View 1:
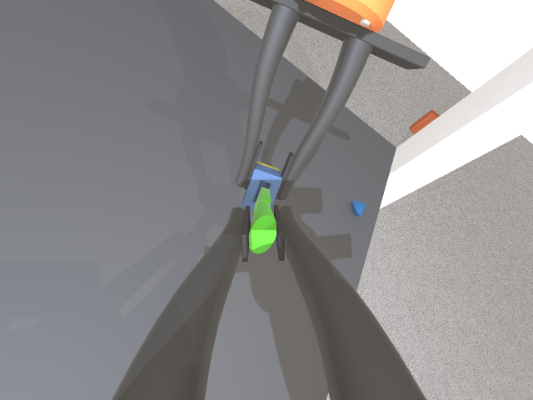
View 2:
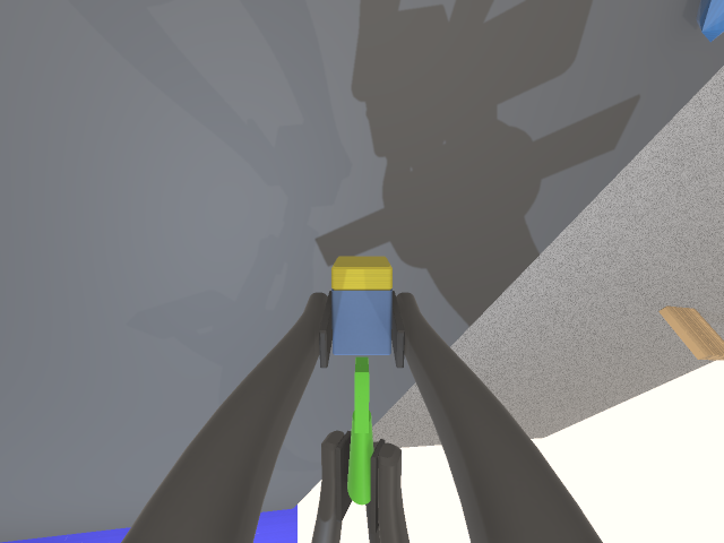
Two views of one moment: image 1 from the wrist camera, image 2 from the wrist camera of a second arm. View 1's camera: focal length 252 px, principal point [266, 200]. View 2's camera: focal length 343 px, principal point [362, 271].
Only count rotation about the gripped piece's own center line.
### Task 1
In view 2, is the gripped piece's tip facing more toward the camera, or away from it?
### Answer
Toward
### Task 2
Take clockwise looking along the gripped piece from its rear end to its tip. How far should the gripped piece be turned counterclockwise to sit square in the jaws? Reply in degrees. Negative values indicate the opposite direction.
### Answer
21
